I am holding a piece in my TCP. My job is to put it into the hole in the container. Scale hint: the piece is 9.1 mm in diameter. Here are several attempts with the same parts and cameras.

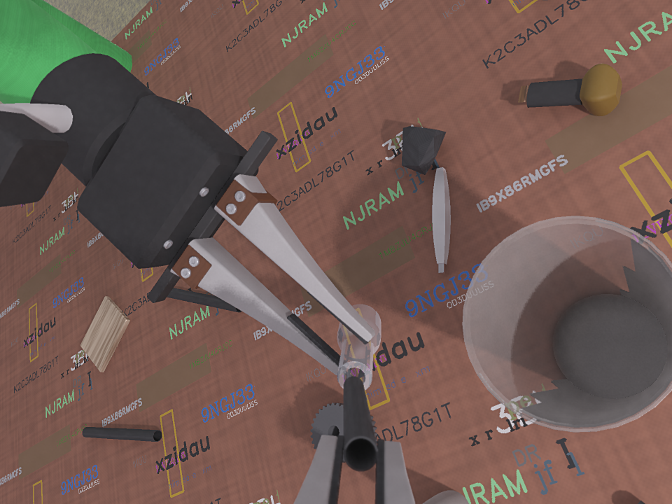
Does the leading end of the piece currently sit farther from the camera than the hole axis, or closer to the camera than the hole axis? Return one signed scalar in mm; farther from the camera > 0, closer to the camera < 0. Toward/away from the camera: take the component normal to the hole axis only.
-0.5
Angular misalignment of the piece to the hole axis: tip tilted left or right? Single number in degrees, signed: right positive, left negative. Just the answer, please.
-2.2
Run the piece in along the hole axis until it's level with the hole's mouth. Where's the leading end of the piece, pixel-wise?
(354, 376)
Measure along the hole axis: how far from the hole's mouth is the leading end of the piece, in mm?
9.3 mm

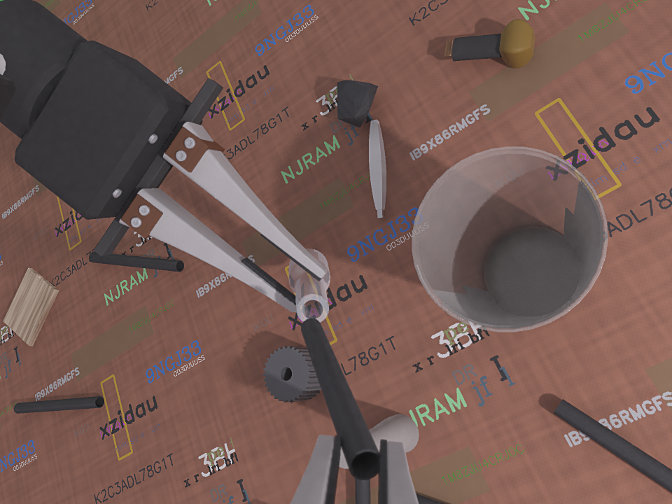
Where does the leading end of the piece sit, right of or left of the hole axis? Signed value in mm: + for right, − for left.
-1.4
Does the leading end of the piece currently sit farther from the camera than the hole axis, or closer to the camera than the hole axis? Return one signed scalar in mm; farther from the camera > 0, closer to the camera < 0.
-4.0
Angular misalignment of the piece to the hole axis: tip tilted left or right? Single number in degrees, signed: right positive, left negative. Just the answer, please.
-6.5
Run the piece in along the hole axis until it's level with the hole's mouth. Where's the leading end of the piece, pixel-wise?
(309, 302)
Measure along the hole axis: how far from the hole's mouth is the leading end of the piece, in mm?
30.0 mm

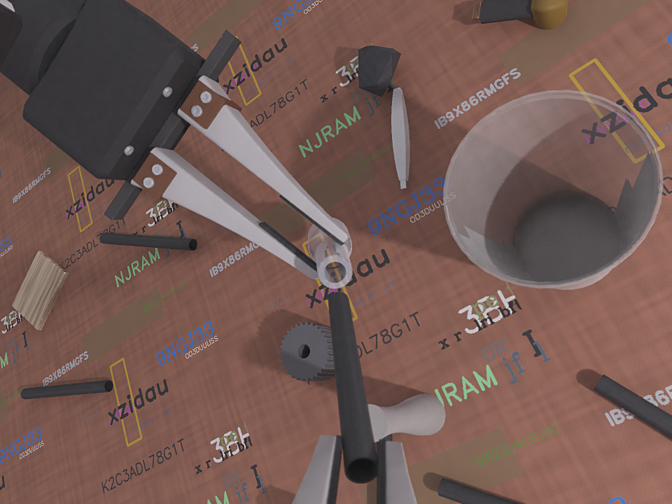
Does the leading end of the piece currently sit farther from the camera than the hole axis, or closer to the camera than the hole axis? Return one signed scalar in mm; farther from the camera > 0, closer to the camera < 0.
7.3
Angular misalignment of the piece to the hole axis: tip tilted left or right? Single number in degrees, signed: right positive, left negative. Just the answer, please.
1.1
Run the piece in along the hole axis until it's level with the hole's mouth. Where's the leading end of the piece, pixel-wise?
(336, 287)
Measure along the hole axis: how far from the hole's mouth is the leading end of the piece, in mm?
17.6 mm
